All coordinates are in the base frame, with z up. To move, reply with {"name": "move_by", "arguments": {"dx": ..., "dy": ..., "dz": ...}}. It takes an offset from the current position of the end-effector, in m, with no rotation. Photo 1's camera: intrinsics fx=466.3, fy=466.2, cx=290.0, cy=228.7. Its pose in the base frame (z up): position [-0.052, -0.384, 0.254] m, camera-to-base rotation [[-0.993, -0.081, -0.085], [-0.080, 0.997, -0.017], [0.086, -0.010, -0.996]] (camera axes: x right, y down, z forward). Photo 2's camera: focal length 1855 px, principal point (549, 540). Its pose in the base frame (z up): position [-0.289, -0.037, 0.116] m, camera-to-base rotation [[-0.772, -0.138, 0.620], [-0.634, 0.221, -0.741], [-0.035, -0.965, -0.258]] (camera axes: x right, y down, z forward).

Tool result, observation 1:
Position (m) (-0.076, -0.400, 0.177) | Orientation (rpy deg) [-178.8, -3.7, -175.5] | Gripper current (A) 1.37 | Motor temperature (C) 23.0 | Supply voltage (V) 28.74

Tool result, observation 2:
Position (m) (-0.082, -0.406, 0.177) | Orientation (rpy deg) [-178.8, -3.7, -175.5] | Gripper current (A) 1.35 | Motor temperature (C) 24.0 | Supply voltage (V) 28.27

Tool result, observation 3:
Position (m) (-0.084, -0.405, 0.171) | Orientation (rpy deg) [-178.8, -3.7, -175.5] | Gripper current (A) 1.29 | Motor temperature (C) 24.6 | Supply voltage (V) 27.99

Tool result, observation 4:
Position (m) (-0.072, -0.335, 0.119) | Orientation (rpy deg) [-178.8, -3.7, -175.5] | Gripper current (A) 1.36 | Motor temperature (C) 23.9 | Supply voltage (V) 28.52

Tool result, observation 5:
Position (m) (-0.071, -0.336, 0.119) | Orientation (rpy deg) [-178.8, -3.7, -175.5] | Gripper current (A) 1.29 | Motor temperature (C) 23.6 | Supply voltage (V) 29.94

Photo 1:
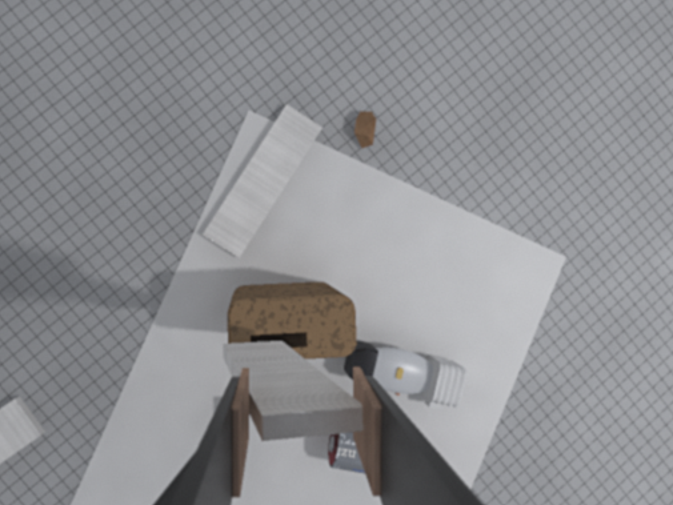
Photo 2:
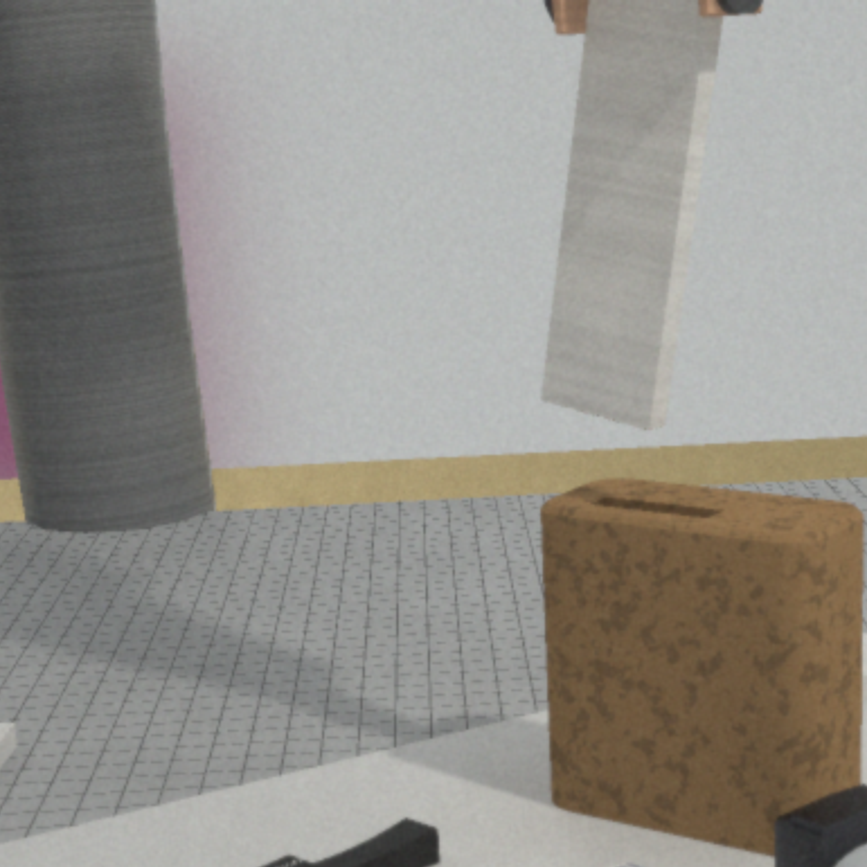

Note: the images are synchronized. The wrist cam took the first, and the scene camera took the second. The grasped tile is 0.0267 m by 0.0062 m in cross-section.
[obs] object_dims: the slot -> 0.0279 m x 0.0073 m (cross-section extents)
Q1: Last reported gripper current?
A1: 1.29 A
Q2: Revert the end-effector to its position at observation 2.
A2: {"name": "move_by", "arguments": {"dx": -0.011, "dy": -0.070, "dz": 0.058}}
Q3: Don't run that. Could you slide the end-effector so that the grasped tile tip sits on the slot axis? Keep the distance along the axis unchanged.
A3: {"name": "move_by", "arguments": {"dx": -0.013, "dy": 0.000, "dz": 0.000}}
